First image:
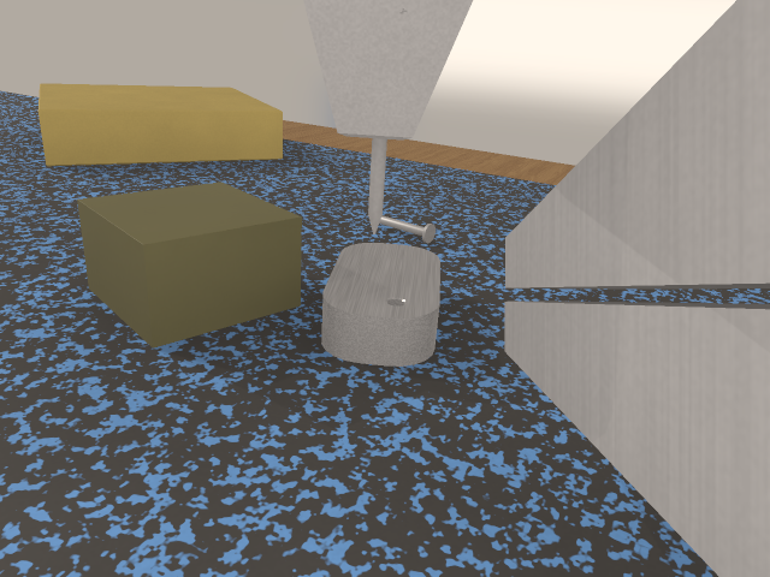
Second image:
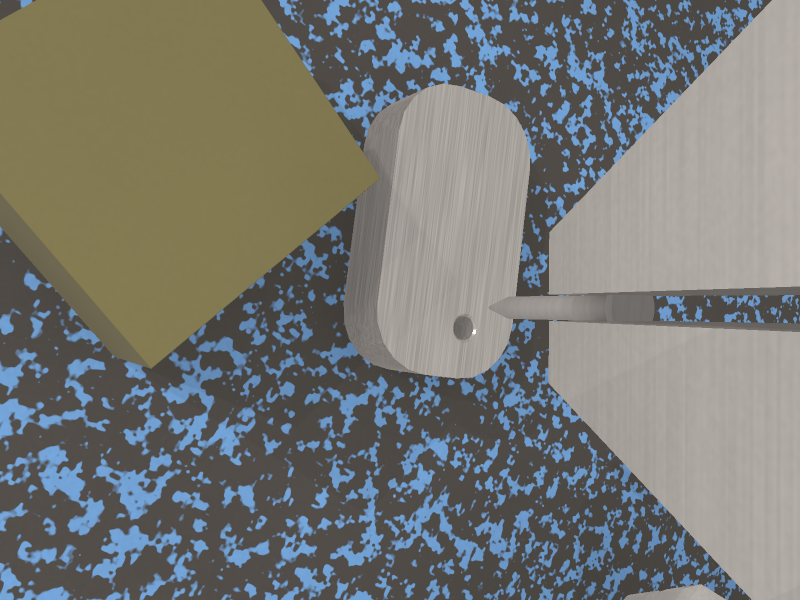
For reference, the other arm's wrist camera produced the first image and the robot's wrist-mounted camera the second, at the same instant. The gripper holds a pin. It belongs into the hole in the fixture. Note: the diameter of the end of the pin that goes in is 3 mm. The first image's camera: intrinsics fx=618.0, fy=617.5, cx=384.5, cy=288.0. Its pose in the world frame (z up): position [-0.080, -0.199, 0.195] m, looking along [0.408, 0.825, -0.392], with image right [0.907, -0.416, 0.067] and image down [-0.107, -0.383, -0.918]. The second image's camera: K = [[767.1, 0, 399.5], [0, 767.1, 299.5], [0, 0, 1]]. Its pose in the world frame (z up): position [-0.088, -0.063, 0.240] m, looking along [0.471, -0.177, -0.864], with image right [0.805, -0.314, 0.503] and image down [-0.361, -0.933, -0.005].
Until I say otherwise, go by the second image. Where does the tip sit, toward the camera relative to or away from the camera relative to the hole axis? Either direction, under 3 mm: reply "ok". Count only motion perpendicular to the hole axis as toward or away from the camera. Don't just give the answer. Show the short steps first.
The second image: tip at [489, 307], hole at [464, 328]
The first image: tip at [374, 234], hole at [396, 301]
Let g be the gap along the axis, d the offset away from the second image's camera, and s the offset downward in the second image
s ≈ -3.1 mm
In the second image it looks 3.4 mm out along the axis: 0.57 g + 0.82 d + 0.02 s = 3.4
In the first image it looks 13.7 mm out along the axis: 0.91 g + 0.03 d - 0.41 s = 13.7
Solving: g = 13.8 mm, d = -5.4 mm
Answer: toward
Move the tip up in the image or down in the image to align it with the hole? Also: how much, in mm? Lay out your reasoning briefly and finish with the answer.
Tip at [489, 307], hole at [464, 328]
Gap along the axis ≈ 13.8 mm
Pushed straight in, it lands at [435, 307]
Its miss has a component of 20.1 px up in the image
Scale that way ≈ 6.38 px/mm
Offset = 20.1 / 6.38 = 3.2 mm
Answer: down, 3.2 mm
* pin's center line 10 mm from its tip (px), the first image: [376, 187]
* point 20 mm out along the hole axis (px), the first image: [403, 211]
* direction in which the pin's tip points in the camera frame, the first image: [-0.06, 0.92, 0.39]
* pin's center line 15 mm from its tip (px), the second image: [563, 307]
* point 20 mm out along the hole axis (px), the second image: [549, 332]
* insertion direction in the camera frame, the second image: [-0.50, 0.01, 0.86]
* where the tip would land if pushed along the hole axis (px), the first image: [370, 294]
